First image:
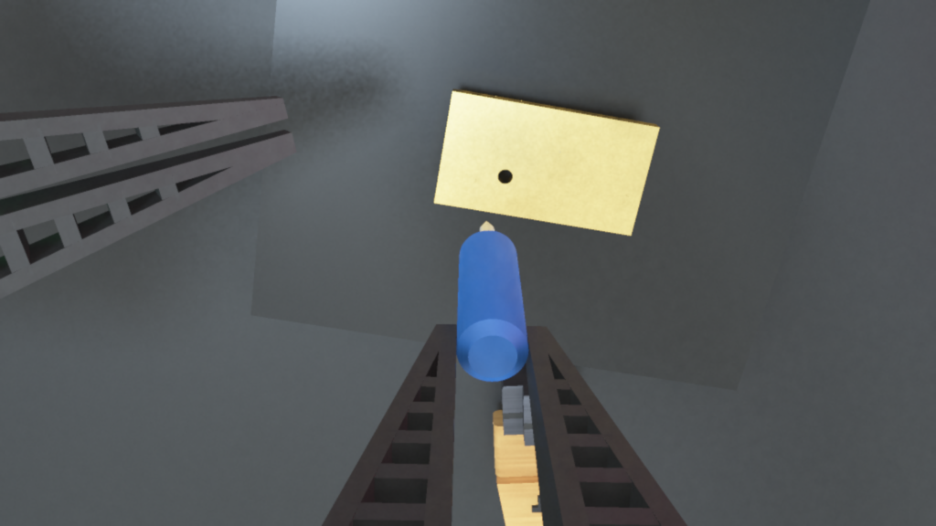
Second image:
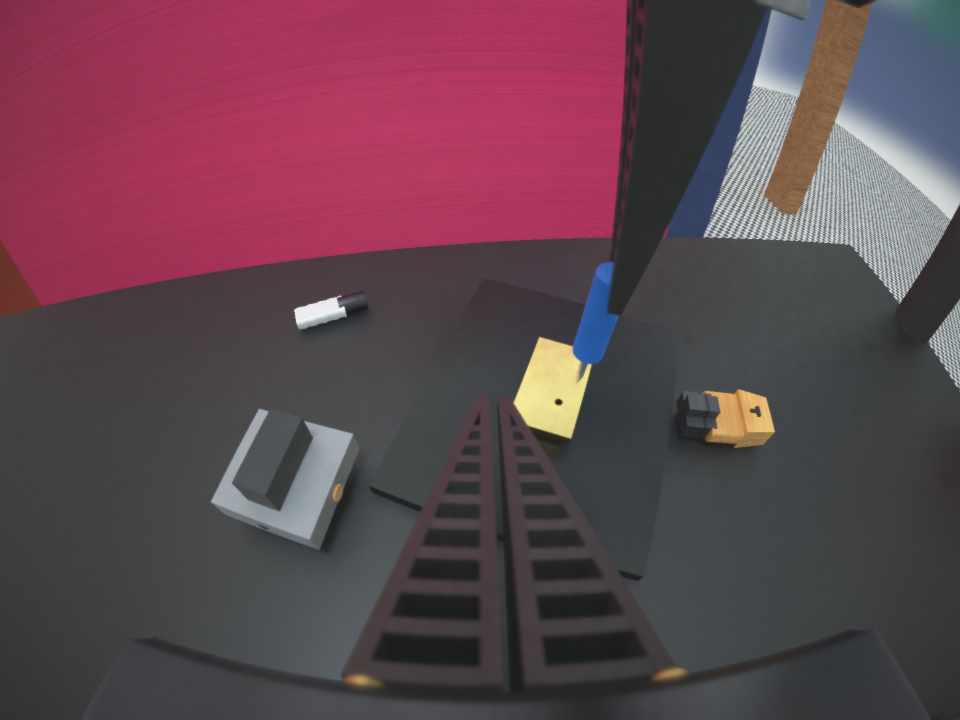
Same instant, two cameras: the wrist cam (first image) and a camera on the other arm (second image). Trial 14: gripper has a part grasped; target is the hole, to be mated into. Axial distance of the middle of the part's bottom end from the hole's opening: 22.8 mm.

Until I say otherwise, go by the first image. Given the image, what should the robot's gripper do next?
Swing the part's back end 3° to the near side, pivoting on its leading end. Move the part 6 mm right and 4 mm to the near side. Then slide it straight in.
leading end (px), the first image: [486, 222]
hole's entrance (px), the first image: [505, 176]
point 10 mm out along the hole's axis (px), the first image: [506, 187]
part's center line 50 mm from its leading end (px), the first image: [491, 325]
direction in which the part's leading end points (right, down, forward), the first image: [0.00, -0.42, 0.91]
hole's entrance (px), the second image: [558, 402]
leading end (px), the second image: [576, 382]
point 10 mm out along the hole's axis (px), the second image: [561, 389]
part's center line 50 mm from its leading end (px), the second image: [607, 294]
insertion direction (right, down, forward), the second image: [-0.02, 0.64, 0.77]
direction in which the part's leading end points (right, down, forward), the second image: [-0.06, 0.63, 0.77]
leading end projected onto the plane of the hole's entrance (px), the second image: [567, 412]
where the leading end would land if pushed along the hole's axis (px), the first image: [484, 193]

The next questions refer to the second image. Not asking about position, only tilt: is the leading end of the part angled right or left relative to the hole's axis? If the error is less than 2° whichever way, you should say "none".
left
